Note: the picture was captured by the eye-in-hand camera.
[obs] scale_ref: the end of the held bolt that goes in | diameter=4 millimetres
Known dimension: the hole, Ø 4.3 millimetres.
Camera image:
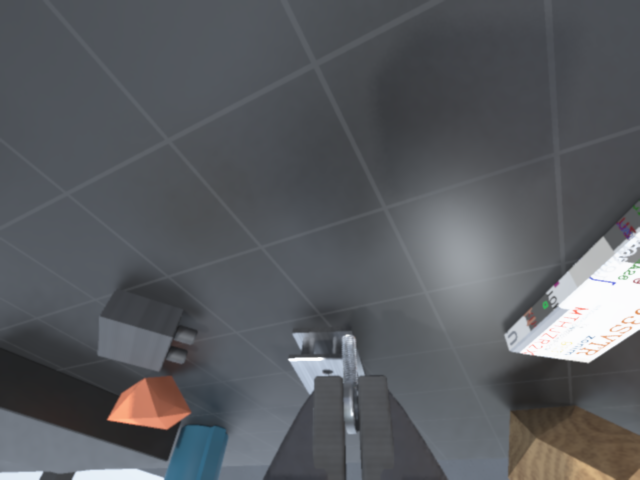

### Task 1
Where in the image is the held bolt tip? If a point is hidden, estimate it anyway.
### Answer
(348, 338)
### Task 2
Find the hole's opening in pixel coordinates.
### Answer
(327, 372)
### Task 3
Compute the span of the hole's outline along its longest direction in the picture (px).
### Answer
11 px
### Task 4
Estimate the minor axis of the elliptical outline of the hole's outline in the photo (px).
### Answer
5 px
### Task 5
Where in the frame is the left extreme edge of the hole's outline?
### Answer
(321, 371)
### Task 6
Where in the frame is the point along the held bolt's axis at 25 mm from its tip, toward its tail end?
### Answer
(352, 429)
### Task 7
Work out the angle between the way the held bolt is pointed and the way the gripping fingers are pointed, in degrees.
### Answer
0°
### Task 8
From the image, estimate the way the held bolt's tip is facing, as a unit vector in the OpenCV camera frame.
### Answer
[0.02, -0.71, 0.70]
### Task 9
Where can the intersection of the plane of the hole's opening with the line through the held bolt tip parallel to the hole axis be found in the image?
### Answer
(349, 324)
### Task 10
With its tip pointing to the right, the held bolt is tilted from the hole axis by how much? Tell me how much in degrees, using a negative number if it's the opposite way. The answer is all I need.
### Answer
-4
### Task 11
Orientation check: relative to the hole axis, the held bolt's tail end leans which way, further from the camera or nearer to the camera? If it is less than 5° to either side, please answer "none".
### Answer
none
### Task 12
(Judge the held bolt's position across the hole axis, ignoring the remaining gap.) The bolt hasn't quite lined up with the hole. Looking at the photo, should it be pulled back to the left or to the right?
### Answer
It should be pulled back to the left.
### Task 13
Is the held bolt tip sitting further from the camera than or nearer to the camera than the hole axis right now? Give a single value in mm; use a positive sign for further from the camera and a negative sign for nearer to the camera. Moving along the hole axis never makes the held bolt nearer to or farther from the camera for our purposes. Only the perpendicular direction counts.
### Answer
-35
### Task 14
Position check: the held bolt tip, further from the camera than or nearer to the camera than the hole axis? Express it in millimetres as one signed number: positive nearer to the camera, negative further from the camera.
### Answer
35
